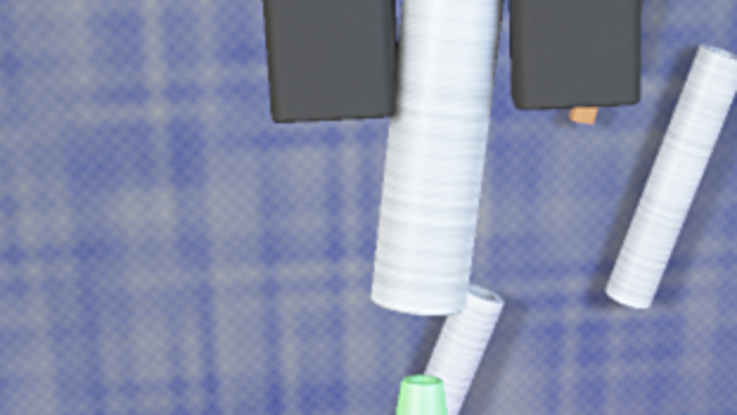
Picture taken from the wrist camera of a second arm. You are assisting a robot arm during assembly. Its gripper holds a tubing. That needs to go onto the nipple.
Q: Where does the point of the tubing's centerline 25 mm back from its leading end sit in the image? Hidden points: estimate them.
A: (451, 20)
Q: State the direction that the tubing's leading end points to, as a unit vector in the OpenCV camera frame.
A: [-0.11, 0.93, 0.36]
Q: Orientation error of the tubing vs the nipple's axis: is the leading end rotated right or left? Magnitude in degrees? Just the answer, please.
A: left, 5 degrees
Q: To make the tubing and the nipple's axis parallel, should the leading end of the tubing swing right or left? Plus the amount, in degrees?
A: right, 5 degrees
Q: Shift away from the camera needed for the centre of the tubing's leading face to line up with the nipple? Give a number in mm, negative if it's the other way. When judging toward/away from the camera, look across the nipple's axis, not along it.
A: -0.9
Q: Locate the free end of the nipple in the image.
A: (423, 380)
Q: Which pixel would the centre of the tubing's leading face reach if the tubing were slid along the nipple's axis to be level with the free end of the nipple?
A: (416, 377)
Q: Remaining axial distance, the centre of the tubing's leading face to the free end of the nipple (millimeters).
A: 6.8 mm
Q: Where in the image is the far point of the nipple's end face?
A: (423, 375)
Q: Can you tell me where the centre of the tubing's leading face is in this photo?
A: (418, 305)
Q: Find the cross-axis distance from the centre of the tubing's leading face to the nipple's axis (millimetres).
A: 1.1 mm
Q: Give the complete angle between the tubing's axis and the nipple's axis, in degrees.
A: 5 degrees
